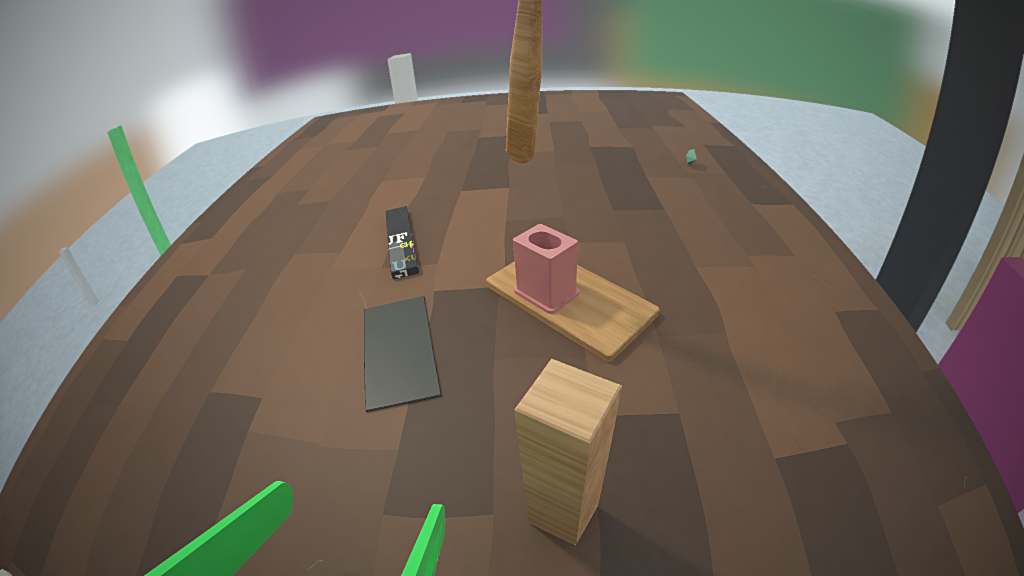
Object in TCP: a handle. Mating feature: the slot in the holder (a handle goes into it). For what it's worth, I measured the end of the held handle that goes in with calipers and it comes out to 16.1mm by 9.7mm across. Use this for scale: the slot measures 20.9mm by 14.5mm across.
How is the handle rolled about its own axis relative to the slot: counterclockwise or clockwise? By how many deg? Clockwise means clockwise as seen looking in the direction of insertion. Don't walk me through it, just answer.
7.5° counterclockwise

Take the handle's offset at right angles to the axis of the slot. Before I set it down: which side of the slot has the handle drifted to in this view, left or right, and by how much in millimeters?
Left, 12 millimeters

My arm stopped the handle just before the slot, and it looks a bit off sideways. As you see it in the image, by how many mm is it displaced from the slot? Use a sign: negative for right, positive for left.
+12 mm

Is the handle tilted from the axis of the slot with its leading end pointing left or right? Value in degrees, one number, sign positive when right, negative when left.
-6.7

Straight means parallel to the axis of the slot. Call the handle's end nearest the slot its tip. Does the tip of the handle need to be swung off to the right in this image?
Yes.

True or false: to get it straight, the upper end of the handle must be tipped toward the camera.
False

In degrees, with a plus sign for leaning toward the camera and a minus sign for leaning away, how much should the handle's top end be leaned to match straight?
-7.4°

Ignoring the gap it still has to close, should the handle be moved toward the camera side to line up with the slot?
Yes

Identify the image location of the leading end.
(519, 159)

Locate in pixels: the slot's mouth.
(544, 240)

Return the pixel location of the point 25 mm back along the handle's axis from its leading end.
(522, 116)

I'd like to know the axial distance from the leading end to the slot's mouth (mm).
48

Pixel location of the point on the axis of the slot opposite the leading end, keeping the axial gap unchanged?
(542, 161)

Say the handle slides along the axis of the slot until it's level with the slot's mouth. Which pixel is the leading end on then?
(524, 237)

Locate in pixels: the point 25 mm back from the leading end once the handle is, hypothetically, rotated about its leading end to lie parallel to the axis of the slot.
(516, 114)
